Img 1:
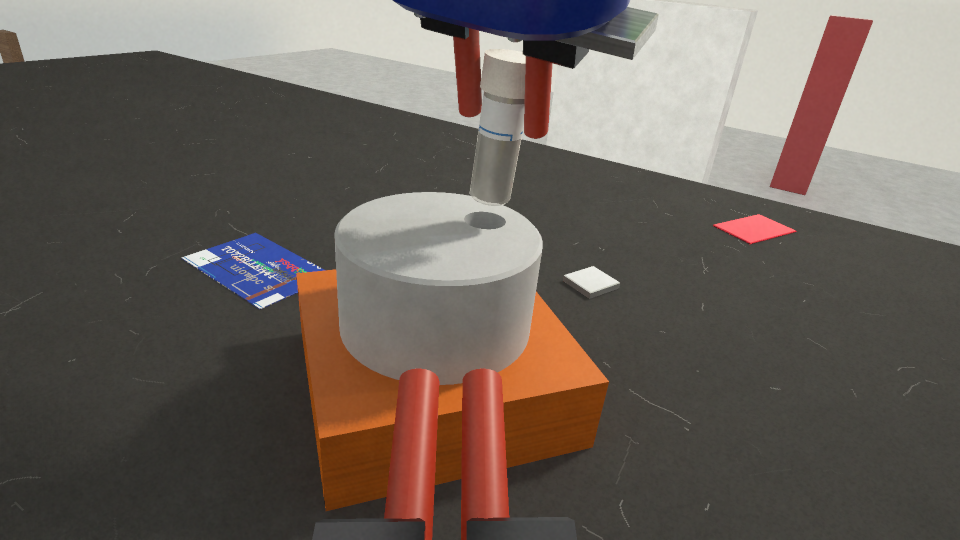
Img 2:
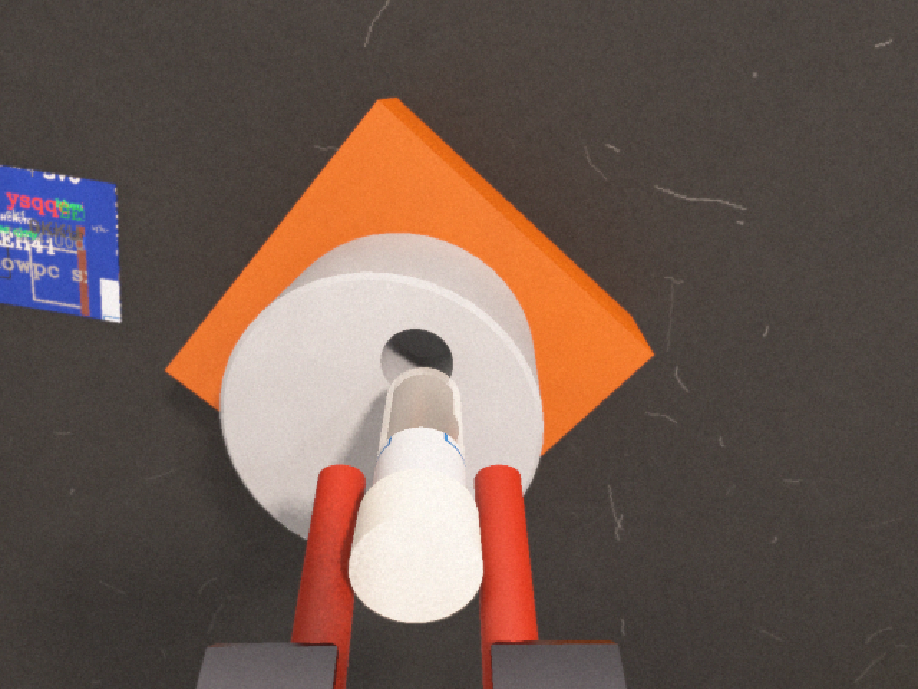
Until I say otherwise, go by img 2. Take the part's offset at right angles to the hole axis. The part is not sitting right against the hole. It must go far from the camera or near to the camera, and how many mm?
Near to the camera, by 2.9 mm.

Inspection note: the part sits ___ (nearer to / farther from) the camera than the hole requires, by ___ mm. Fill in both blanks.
Farther from, 2.9 mm

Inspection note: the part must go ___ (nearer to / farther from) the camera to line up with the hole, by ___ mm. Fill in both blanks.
Nearer to, 2.9 mm

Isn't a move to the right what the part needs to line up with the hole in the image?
No

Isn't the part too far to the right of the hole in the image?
Yes

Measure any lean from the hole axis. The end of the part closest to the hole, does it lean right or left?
It leans left.
